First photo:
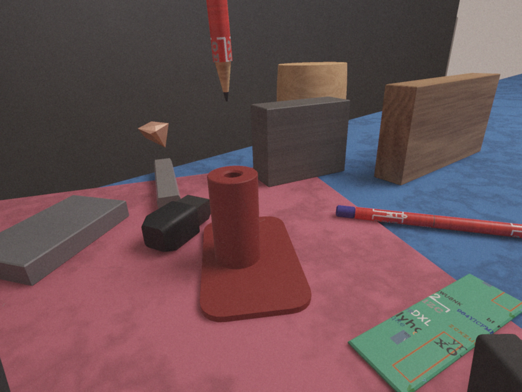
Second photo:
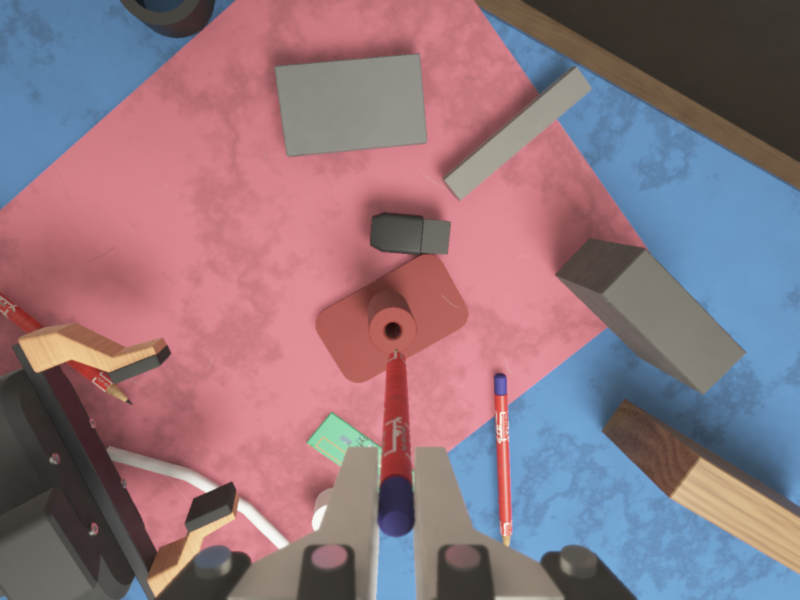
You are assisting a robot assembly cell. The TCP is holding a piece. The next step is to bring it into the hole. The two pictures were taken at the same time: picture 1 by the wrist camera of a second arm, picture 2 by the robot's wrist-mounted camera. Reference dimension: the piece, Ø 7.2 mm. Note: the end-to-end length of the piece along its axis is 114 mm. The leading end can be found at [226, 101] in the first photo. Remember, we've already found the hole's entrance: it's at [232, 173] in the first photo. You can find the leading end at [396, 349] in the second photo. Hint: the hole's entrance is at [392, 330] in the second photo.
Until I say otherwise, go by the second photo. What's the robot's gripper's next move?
Tilt the piece's tail end 4° to the right, pivoting on its leading end. Then guide it straight in.
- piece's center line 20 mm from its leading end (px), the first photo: [221, 46]
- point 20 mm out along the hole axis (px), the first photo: [229, 128]
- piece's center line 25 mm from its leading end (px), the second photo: [396, 369]
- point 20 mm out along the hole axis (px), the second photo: [395, 342]
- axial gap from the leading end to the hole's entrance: 31 mm
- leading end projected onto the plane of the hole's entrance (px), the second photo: [392, 330]
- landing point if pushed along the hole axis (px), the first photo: [231, 173]
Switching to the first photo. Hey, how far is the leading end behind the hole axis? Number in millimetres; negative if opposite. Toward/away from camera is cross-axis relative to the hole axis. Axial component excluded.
0
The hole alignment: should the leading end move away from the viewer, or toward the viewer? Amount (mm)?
0 mm
